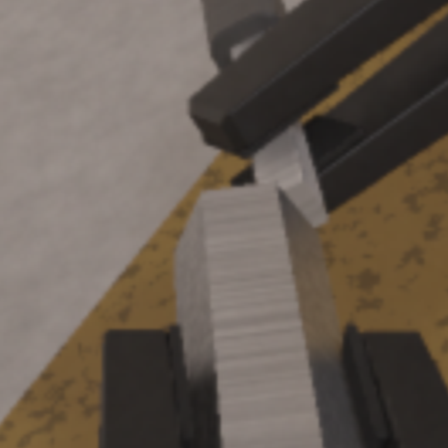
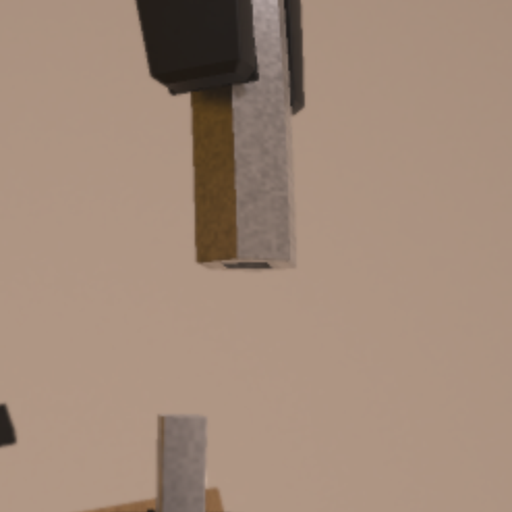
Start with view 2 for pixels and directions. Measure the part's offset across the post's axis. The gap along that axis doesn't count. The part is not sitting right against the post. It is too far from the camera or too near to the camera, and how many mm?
Too far from the camera, by 5 mm.
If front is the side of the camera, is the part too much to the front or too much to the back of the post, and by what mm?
Too much to the back, 5 mm.
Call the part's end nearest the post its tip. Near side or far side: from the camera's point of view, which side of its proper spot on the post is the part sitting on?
Far side
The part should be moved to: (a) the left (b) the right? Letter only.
a
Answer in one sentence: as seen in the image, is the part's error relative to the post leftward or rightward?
Its error is rightward.
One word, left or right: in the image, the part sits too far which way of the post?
right
